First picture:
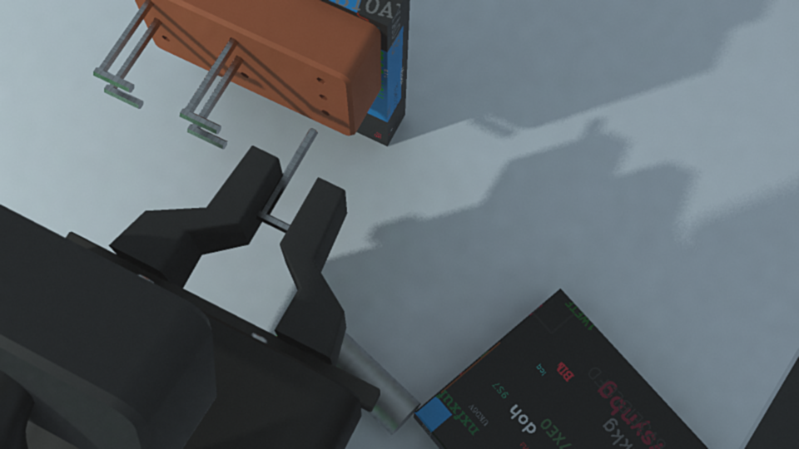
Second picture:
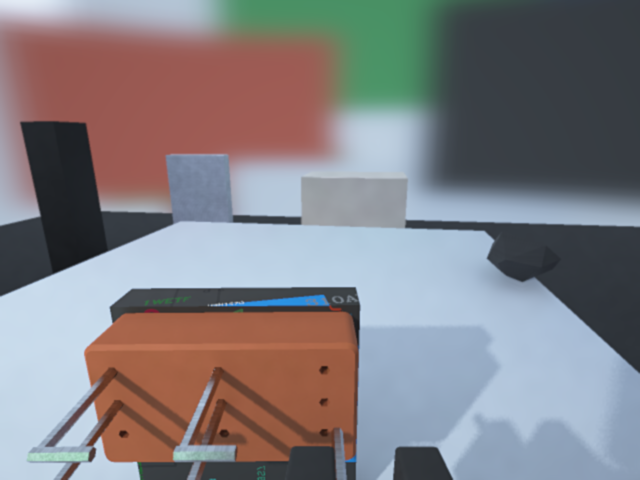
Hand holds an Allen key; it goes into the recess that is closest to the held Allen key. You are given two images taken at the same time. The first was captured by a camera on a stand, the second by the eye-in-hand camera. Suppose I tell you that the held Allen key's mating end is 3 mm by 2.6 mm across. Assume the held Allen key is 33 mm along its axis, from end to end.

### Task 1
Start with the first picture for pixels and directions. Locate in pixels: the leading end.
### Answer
(314, 130)
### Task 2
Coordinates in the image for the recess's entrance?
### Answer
(323, 97)
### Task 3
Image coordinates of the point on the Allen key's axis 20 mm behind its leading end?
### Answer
(281, 184)
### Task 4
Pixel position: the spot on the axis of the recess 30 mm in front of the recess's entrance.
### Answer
(275, 177)
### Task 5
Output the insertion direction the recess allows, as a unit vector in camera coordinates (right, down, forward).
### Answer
[0.45, -0.84, 0.30]
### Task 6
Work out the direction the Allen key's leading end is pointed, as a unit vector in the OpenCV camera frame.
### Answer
[0.45, -0.84, 0.30]
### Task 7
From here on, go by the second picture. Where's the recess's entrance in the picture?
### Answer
(324, 402)
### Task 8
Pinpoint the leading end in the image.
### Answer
(336, 431)
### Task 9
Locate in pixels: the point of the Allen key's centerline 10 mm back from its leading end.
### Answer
(338, 464)
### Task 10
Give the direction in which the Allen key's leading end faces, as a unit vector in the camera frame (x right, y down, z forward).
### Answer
[0.00, -0.27, 0.96]
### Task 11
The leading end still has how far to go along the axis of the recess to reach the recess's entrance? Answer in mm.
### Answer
11 mm
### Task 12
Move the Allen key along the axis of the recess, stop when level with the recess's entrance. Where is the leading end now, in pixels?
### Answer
(334, 400)
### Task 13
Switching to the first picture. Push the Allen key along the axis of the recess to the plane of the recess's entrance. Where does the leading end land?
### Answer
(331, 100)
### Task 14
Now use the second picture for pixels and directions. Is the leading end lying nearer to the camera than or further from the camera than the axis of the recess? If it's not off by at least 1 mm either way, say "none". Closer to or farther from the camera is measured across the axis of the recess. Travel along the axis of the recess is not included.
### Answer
none
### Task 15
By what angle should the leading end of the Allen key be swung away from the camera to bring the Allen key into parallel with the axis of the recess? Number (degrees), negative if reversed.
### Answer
0
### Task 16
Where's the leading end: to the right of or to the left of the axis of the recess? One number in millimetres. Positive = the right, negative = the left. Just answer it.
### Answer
+3
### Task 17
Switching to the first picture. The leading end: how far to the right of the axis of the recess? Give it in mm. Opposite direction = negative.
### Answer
+3
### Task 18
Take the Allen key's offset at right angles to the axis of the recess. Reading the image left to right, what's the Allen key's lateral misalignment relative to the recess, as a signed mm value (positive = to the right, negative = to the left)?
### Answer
+3 mm
